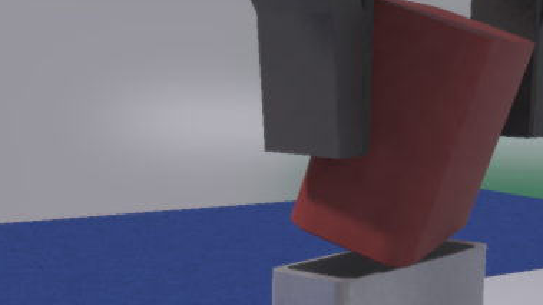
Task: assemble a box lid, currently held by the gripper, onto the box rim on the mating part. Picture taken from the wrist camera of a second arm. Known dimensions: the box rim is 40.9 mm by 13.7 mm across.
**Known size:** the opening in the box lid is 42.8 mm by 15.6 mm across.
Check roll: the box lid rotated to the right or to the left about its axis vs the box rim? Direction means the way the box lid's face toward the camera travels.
right
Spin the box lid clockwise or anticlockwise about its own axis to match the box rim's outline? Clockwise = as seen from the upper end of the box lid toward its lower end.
clockwise
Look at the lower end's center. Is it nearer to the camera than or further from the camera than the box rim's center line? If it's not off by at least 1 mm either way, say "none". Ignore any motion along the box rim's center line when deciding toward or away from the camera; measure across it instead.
further
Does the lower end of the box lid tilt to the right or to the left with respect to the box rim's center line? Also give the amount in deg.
left, 17.3°
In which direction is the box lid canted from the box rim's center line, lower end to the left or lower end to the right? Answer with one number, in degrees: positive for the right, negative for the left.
-17.3
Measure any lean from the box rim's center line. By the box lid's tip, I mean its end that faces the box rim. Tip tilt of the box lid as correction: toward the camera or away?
As correction, the tip should be tilted 5.6° toward the camera.
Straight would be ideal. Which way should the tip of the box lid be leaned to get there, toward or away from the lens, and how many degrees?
Toward the lens, 5.6°
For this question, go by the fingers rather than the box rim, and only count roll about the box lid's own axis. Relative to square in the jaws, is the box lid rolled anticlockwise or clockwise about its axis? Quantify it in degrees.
anticlockwise, 17.2°
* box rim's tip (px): [387, 255]
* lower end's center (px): [386, 222]
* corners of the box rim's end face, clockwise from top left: [266, 269], [420, 234], [490, 244], [344, 283]
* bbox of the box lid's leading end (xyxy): [280, 183, 470, 274]
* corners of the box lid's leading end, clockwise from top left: [280, 221], [374, 183], [470, 223], [402, 274]
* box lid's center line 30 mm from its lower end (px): [450, 44]
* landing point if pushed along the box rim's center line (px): [385, 244]
